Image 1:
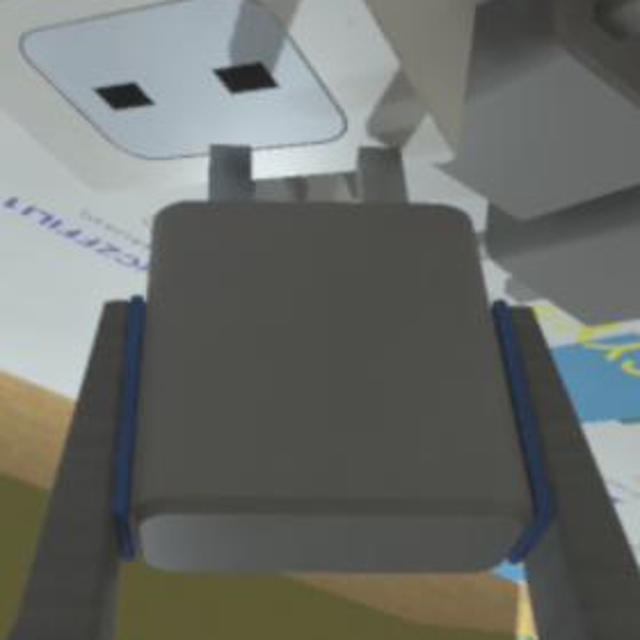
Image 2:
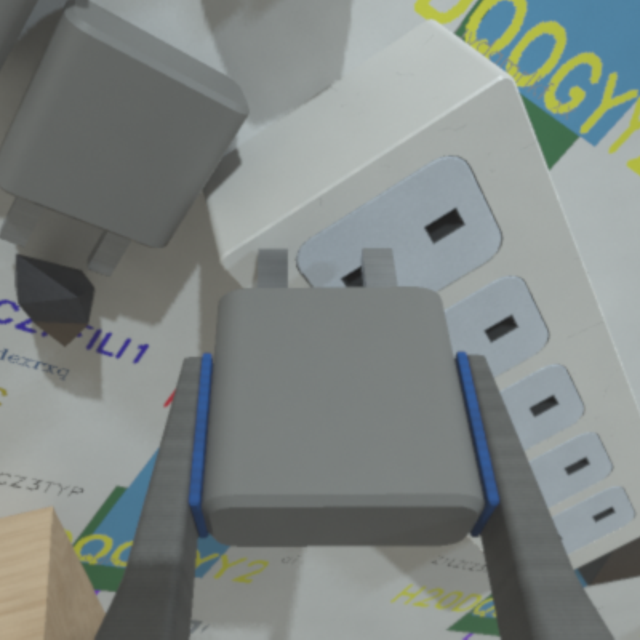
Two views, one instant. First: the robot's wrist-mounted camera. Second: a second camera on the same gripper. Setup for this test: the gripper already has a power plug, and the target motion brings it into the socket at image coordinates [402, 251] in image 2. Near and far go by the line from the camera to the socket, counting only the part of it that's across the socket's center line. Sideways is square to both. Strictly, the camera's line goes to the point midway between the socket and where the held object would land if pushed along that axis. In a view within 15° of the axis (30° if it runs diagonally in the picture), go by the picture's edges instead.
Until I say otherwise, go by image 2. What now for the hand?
Swing the power plug's rear end 16° to the right and 5° nearer to the camera, pivoting on its leading end. Roll it 29° anticlockwise, as seen from its rear end. Shift the power plug 15.1 mm to the right and 13.4 mm further from the camera. Then slide it straight in.
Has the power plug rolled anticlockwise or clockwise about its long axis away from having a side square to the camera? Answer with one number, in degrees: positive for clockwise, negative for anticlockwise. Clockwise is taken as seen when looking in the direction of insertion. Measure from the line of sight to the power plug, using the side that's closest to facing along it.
4
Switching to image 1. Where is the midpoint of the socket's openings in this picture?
(182, 88)
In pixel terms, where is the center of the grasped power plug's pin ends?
(304, 152)
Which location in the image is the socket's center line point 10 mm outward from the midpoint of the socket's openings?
(164, 143)
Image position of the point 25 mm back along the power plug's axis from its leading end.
(312, 292)
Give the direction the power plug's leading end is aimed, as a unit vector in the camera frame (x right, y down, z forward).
[0.00, -0.74, 0.67]
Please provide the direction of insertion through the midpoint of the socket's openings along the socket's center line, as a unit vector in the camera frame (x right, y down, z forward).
[0.22, -0.84, 0.50]
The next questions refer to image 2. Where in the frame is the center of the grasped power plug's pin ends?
(324, 253)
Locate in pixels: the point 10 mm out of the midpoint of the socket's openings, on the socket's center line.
(419, 278)
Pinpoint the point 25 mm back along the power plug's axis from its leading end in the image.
(330, 350)
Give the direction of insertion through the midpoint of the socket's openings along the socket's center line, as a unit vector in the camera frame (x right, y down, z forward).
[-0.21, -0.58, 0.79]
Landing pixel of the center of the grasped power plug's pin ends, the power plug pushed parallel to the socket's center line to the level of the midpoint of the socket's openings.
(320, 244)
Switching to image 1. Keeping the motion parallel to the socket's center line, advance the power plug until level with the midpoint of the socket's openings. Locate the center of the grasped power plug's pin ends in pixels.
(308, 133)
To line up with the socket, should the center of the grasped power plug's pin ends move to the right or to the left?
left
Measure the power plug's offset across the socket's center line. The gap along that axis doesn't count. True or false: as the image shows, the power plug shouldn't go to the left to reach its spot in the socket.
False
